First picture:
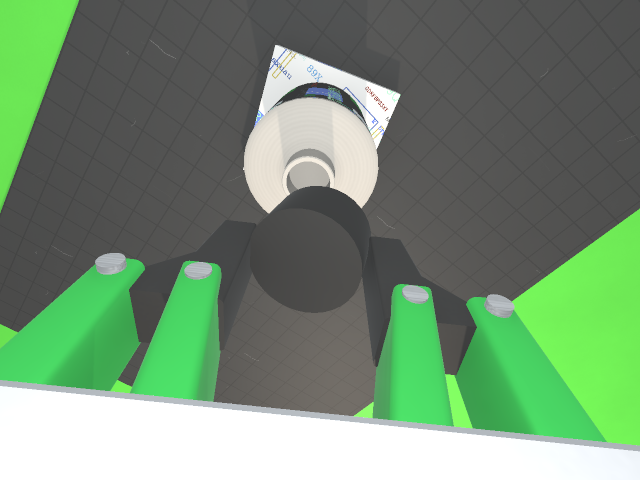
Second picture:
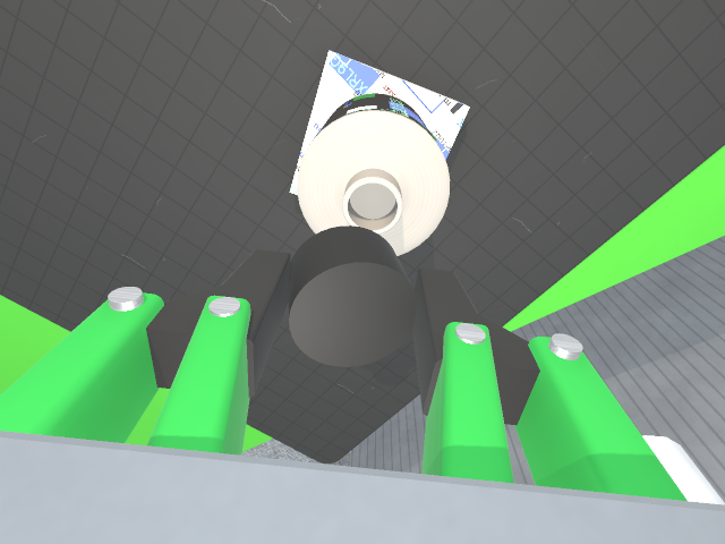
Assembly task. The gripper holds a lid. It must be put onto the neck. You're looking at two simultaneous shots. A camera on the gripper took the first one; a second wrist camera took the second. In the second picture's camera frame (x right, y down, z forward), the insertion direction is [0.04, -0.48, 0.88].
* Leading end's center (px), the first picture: (320,234)
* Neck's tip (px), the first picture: (308,182)
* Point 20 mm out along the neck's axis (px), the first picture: (304,204)
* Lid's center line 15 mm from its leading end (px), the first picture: (304,261)
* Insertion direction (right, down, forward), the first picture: [0.04, -0.48, 0.88]
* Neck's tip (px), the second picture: (372,207)
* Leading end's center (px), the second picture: (344,276)
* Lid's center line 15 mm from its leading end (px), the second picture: (354,314)
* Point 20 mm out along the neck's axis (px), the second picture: (371,231)
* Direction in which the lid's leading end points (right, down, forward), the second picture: [-0.18, -0.51, 0.84]
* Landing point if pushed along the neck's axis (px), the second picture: (353,211)
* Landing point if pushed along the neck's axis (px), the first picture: (324,179)
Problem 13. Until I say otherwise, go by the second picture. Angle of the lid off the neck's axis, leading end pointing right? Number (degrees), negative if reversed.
-13
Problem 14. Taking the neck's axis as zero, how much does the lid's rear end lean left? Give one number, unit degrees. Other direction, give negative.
-13
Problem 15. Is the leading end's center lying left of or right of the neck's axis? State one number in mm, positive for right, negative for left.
-6
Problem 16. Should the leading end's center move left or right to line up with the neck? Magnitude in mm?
Right, 6 mm
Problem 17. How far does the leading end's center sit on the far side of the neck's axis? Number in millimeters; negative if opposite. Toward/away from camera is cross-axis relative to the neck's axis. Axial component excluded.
2
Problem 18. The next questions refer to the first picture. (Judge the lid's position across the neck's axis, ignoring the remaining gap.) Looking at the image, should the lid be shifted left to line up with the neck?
Yes
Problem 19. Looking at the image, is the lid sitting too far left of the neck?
No
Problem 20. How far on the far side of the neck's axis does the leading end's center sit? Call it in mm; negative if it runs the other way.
-2
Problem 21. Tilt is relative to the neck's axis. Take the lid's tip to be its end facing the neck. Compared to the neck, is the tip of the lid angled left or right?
Right.
